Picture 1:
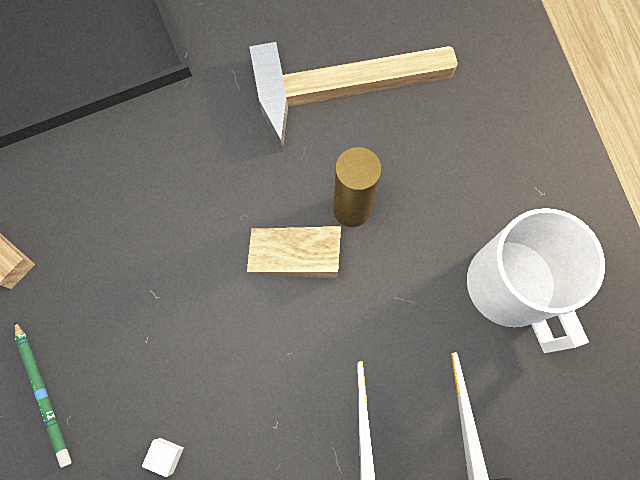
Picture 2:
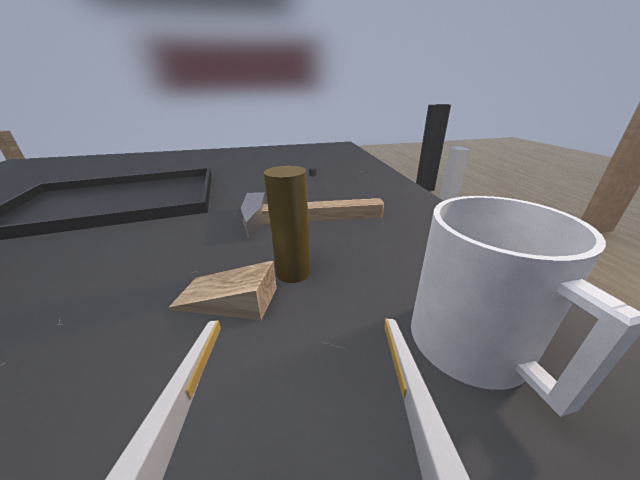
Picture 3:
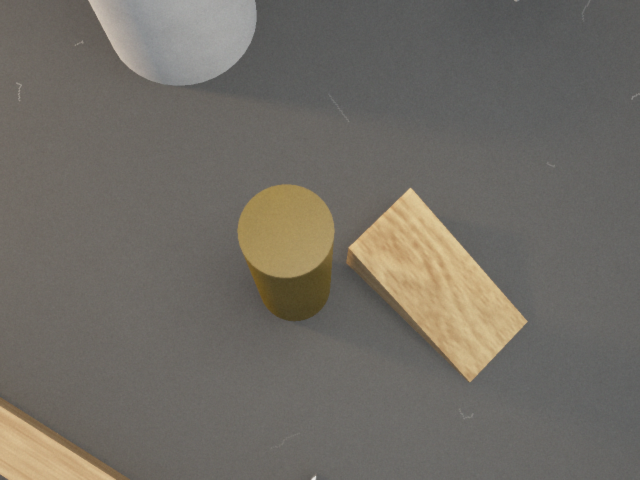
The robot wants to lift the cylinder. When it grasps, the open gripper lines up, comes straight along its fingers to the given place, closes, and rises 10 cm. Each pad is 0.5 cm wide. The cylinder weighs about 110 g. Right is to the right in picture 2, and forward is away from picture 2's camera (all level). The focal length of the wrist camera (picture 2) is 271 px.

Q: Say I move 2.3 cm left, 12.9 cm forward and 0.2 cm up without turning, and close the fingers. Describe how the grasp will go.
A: The fingers miss it, and close on air.

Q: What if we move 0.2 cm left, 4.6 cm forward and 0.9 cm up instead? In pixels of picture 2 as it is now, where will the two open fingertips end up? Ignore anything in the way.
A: (239, 251) and (365, 249)
